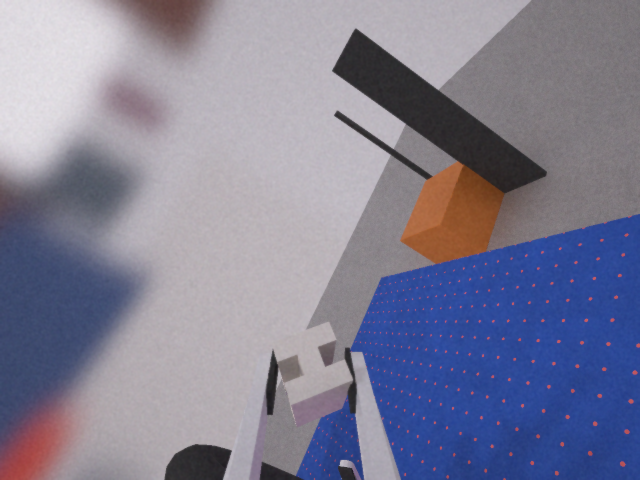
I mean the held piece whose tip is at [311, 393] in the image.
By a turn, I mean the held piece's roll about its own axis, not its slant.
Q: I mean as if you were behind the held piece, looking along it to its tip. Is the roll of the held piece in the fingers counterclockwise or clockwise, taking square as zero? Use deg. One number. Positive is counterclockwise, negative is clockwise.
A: +20

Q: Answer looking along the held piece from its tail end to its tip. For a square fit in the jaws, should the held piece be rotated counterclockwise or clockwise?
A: clockwise

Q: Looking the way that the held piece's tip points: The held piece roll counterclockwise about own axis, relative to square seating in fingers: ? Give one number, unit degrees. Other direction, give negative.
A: +20

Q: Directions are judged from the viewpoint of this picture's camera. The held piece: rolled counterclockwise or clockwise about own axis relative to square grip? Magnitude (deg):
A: counterclockwise, 20°
